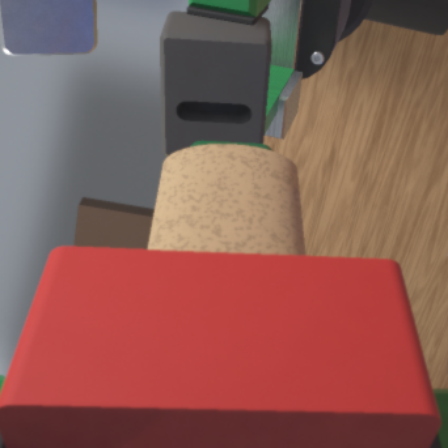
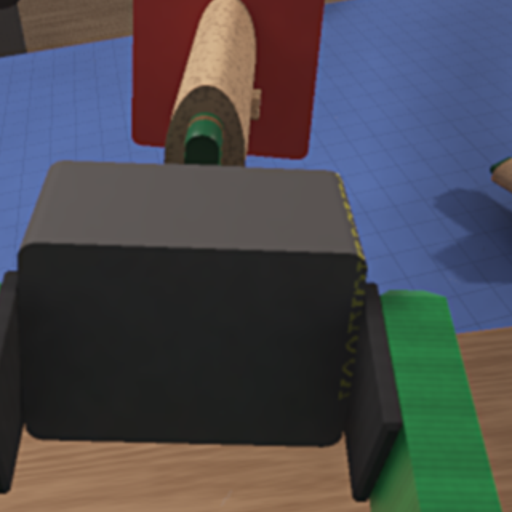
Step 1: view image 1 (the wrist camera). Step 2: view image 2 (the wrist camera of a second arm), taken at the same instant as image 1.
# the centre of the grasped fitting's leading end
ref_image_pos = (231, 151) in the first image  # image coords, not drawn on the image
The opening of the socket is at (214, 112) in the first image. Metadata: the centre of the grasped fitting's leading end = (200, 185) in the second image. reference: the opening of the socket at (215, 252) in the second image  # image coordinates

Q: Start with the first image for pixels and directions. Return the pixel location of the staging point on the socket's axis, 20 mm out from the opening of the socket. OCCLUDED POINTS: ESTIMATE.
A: (209, 154)
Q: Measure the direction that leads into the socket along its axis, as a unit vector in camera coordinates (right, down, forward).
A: [-0.02, -0.54, 0.84]
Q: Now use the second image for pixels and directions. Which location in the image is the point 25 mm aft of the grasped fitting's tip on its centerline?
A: (214, 109)
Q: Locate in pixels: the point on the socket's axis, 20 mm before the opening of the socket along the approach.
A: (214, 164)
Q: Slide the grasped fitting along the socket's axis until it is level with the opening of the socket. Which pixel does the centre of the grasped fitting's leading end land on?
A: (197, 283)
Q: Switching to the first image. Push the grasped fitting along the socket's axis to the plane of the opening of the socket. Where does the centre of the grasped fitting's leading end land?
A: (233, 106)
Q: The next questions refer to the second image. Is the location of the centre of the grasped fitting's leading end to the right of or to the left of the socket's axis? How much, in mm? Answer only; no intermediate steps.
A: 2.2 mm left
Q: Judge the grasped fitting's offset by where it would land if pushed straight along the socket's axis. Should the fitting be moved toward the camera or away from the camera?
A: toward the camera
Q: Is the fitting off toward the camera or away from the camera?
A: away from the camera
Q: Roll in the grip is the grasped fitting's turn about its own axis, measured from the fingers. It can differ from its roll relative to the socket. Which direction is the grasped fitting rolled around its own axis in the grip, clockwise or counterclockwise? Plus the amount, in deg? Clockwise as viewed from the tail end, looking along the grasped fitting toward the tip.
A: 0 deg
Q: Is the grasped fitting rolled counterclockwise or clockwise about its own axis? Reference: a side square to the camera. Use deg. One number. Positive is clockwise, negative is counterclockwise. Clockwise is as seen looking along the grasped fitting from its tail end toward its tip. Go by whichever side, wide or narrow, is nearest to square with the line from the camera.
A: +7
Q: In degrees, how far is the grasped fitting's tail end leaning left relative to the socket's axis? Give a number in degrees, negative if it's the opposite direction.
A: -5
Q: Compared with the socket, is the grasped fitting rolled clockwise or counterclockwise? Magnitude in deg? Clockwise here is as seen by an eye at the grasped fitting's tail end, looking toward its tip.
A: 0 deg
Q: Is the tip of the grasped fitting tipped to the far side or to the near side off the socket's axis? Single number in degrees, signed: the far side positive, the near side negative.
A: -1
